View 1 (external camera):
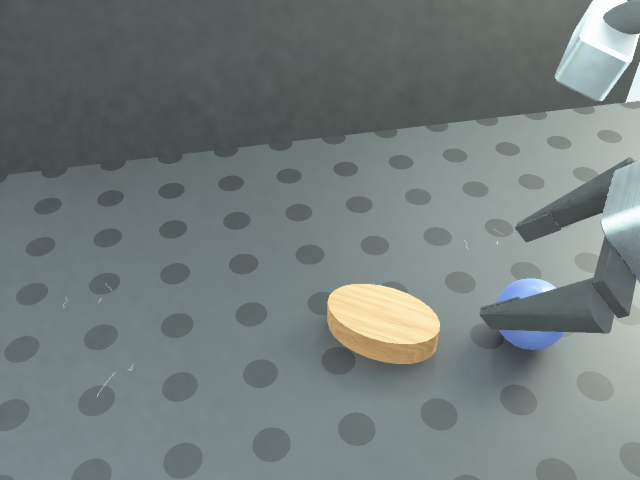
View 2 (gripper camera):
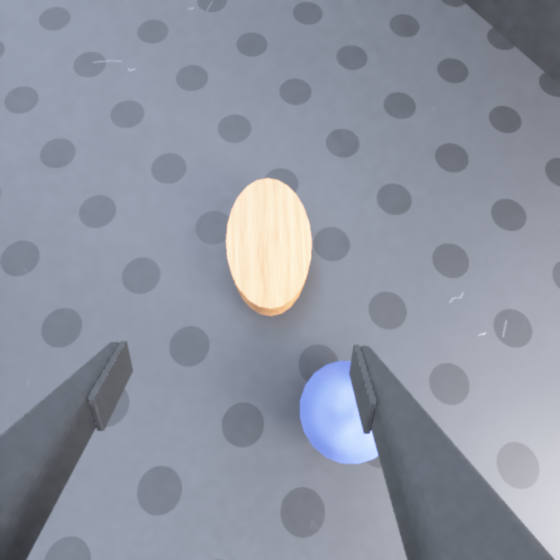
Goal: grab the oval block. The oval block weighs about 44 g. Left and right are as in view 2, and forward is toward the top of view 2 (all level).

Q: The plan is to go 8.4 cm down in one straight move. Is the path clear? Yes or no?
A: No
